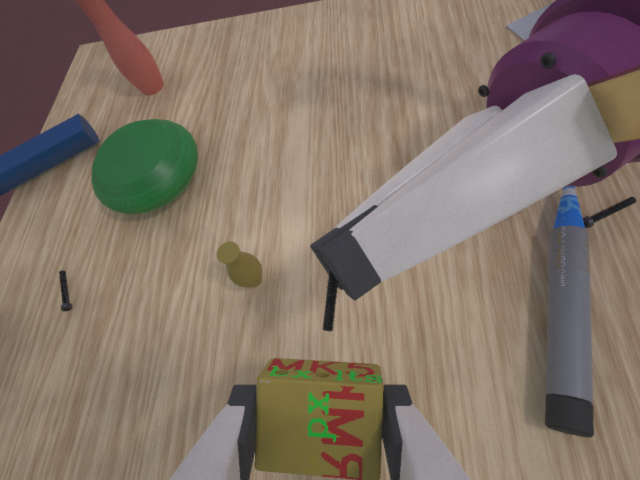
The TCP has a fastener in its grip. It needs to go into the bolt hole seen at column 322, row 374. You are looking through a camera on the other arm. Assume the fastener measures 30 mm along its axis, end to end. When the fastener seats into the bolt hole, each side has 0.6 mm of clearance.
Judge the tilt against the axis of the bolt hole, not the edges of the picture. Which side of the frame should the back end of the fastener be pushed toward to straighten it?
Left
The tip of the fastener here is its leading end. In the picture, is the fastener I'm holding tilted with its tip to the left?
Yes
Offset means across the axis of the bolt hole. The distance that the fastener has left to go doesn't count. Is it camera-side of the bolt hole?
Yes.
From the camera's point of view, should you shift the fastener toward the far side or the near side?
The far side
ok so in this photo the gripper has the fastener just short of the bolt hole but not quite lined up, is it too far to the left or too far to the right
too far to the right
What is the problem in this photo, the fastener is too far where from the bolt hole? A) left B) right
B
